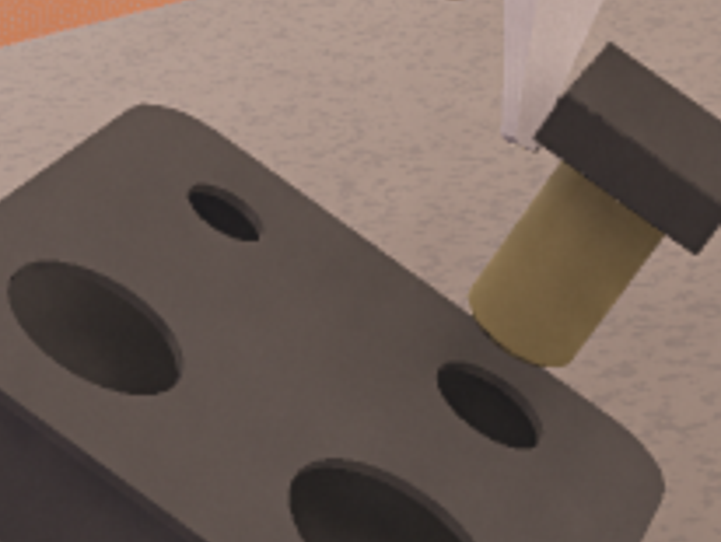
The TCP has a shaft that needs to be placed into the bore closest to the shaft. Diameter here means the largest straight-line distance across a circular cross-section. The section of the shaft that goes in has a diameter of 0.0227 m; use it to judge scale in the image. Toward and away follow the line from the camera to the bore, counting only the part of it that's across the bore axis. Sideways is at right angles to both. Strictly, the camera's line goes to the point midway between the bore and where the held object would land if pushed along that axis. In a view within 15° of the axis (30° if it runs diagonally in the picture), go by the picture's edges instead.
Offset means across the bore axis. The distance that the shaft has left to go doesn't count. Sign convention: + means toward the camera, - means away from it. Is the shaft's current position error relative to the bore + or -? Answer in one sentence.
The error is -.
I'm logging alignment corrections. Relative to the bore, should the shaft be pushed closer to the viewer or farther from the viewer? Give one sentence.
It should be pushed closer to the viewer.
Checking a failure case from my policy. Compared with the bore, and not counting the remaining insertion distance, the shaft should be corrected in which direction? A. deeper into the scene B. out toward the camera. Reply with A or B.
B
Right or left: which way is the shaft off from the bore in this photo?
It's off to the left.
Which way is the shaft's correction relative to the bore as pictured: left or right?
Right
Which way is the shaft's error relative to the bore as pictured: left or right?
Left
